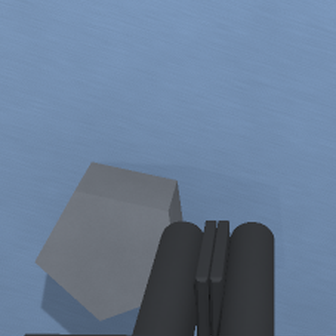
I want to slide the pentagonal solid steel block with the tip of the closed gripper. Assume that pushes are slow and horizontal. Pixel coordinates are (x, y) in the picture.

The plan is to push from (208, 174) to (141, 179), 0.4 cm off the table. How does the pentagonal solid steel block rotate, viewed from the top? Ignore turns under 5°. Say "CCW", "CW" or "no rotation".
CCW
